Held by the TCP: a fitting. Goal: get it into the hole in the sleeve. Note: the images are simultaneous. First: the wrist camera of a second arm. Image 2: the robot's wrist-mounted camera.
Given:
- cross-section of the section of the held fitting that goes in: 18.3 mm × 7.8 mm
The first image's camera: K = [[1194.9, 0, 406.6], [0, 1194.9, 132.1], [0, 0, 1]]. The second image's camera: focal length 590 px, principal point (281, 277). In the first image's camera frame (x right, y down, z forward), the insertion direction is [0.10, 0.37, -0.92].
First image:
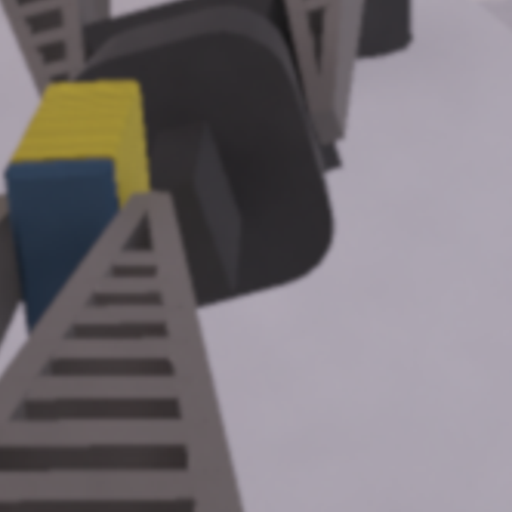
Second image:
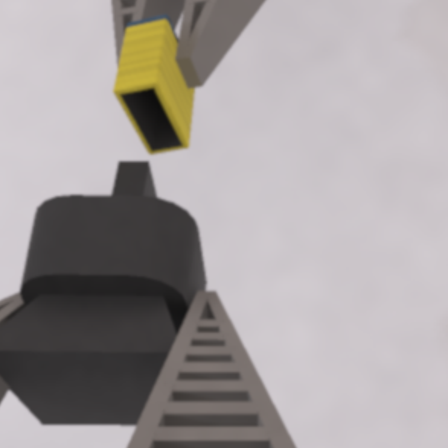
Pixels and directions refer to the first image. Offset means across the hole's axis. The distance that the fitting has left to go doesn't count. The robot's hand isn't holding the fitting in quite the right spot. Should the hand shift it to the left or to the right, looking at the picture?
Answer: It should shift it to the left.
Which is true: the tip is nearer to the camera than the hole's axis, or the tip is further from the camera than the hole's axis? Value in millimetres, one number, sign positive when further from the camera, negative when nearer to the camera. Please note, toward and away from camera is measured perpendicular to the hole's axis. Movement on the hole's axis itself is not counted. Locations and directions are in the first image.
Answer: +12.2
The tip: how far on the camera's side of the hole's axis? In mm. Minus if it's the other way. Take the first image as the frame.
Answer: -12.2
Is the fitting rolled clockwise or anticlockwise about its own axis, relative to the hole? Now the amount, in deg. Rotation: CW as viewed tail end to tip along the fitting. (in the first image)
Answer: 14.0° clockwise
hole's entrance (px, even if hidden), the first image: (101, 161)
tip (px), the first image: (187, 246)
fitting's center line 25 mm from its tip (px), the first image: (200, 174)
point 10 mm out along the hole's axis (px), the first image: (111, 132)
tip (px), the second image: (140, 184)
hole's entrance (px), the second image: (152, 121)
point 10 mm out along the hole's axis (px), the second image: (148, 149)
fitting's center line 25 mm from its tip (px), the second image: (127, 259)
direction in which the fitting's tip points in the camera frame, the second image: [0.00, -0.84, 0.55]
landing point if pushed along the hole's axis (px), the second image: (142, 170)
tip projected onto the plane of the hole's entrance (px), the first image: (185, 262)
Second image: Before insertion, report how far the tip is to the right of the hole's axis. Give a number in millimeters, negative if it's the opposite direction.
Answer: -0.7
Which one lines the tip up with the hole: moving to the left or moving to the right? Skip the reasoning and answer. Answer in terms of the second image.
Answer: right
